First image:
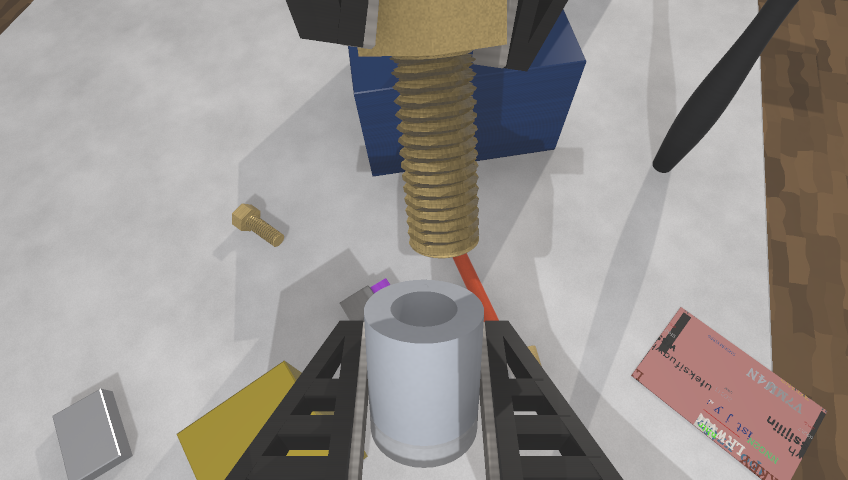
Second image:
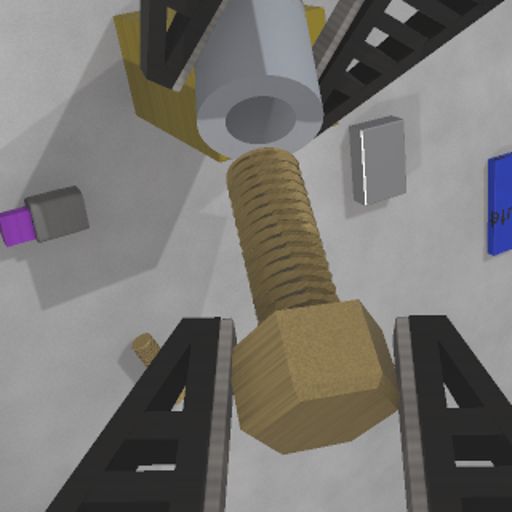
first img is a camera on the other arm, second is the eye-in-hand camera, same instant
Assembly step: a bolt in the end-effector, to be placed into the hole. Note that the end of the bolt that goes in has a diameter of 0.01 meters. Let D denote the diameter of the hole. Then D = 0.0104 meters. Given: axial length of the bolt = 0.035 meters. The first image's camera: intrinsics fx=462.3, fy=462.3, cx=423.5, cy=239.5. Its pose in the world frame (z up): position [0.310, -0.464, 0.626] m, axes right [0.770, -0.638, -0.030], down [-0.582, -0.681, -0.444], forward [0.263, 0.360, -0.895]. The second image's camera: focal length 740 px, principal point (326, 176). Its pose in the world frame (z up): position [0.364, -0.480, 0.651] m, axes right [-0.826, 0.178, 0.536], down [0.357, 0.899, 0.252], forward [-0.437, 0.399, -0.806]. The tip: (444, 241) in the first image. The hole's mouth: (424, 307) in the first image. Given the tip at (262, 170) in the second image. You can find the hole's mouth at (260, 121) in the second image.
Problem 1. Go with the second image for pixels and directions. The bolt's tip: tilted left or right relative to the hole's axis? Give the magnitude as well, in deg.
Left, 7°
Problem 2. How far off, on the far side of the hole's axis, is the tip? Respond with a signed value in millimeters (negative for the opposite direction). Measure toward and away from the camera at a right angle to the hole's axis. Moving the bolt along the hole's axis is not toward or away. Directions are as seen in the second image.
-4
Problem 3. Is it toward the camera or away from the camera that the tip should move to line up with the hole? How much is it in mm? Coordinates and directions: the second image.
Away, 4 mm
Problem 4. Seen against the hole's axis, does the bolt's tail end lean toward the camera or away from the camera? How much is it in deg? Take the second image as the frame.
Toward, 1°
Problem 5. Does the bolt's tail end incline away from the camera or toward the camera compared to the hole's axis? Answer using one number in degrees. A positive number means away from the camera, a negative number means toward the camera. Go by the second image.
-1
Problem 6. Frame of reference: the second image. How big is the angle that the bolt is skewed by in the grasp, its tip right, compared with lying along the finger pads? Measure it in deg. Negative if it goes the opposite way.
-13
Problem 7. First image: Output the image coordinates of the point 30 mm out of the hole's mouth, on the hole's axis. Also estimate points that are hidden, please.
(424, 107)
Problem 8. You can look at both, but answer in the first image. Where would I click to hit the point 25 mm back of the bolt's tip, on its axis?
(432, 49)
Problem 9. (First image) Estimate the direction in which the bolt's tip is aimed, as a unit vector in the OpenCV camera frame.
[0.08, 0.88, 0.47]
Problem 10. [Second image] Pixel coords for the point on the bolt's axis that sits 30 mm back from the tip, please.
(316, 380)
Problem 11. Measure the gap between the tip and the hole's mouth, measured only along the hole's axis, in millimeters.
12 mm
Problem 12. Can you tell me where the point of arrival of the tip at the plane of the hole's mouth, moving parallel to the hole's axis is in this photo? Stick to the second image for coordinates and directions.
(254, 103)
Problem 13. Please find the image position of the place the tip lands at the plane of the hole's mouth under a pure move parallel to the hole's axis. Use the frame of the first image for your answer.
(442, 316)
